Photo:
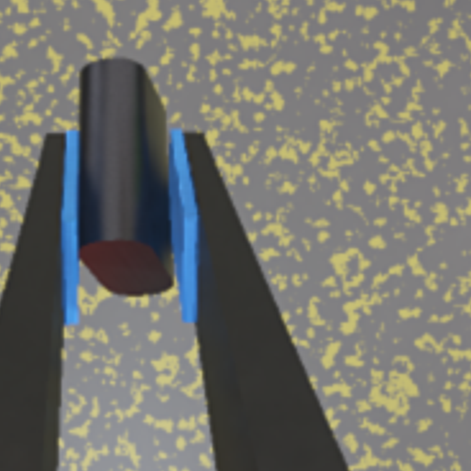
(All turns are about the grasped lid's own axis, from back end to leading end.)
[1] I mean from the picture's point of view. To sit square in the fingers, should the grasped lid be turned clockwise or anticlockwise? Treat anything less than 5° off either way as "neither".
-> Clockwise

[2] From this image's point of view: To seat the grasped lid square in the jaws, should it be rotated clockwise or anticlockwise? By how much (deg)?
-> 17° clockwise

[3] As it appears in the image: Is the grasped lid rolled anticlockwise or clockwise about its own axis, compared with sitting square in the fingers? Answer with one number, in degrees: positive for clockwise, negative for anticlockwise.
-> -17
